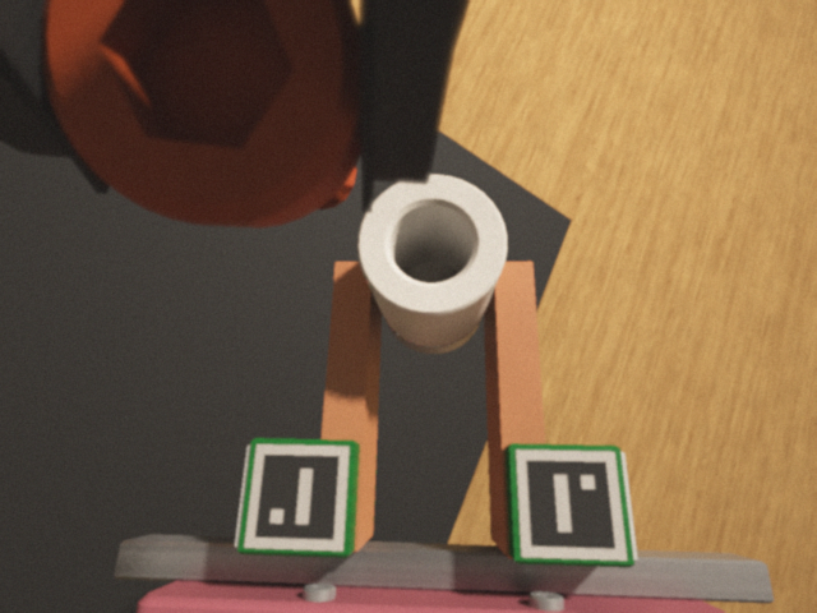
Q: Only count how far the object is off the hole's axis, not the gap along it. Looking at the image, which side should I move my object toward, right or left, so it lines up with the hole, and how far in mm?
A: Right, 14.0 mm

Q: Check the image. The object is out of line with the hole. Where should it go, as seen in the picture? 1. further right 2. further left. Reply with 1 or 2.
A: 1

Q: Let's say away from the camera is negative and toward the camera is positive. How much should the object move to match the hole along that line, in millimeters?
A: +15.4 mm

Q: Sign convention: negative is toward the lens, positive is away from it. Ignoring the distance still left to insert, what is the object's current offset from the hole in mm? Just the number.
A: 15.4

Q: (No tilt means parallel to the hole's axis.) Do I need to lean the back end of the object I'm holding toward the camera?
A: No.

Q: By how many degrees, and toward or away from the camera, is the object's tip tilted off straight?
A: 24 degrees, away from the camera.
